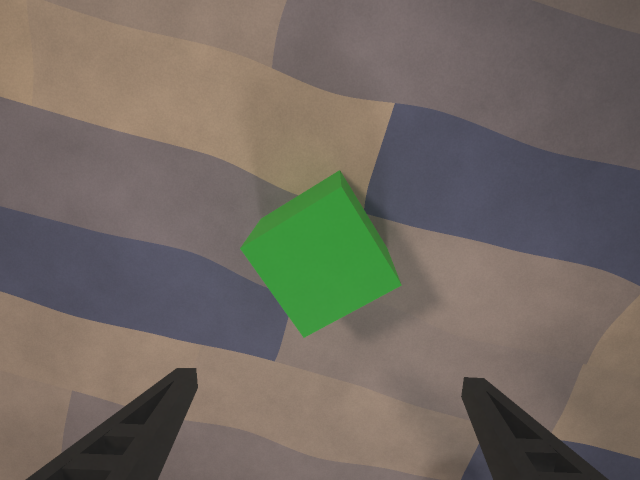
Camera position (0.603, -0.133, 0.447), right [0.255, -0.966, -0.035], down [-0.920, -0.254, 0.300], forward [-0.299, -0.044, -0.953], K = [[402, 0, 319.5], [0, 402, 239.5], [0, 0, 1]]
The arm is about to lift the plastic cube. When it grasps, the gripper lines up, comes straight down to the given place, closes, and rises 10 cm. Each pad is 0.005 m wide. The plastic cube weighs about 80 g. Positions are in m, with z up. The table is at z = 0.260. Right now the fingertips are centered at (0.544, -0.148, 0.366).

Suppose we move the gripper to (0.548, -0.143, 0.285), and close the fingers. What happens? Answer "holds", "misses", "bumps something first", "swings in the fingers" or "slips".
holds

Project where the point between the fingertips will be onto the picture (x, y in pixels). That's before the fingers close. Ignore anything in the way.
(322, 249)

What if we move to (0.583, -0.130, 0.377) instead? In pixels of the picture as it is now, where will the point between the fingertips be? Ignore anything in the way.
(288, 219)

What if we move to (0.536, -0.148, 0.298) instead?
(326, 290)
